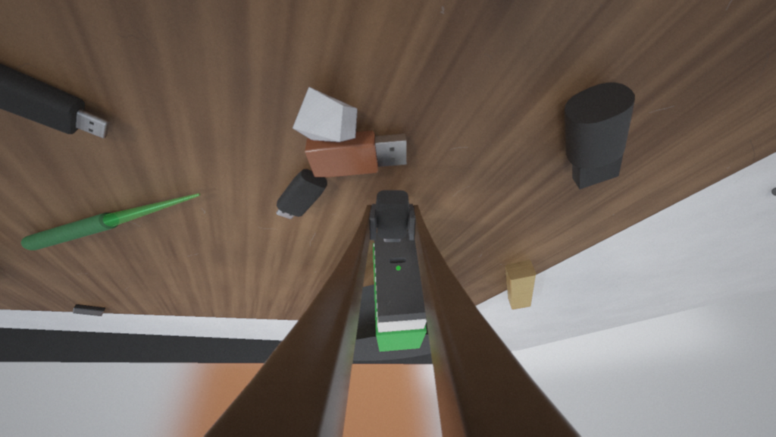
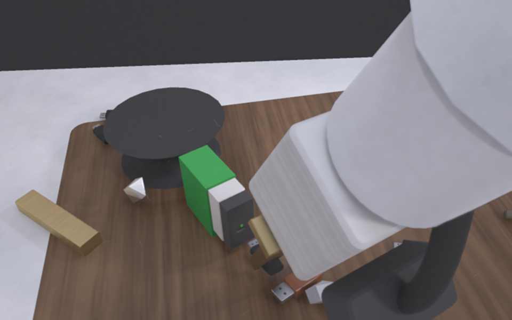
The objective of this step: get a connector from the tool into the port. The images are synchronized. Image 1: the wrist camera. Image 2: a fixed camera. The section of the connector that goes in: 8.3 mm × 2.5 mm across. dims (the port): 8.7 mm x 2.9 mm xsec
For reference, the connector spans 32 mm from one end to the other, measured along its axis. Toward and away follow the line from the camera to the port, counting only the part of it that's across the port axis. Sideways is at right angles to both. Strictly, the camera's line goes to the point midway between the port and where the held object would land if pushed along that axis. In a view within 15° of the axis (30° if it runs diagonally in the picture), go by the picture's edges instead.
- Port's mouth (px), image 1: (397, 260)
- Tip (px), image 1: (392, 239)
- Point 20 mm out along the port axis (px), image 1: (398, 239)
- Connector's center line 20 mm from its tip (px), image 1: (392, 215)
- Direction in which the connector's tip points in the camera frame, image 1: [0.00, 0.58, 0.81]
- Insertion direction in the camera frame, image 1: [0.00, 0.59, 0.81]
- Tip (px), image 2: (252, 241)
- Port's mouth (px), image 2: (241, 229)
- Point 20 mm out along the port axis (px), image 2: (256, 246)
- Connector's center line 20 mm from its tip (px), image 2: (266, 258)
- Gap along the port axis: 10 mm
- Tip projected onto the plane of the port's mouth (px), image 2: (244, 233)
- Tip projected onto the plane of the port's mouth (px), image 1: (392, 250)
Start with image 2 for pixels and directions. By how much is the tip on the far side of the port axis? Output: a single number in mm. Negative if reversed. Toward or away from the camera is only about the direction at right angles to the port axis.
6
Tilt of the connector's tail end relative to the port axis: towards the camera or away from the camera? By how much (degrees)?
0 deg
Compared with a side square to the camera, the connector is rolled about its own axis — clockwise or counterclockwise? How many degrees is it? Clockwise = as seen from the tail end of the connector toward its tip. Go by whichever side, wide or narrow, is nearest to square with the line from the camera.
Hard to tell from this view: probably between 37 deg clockwise and 0 deg. A closer look or another angle would help.
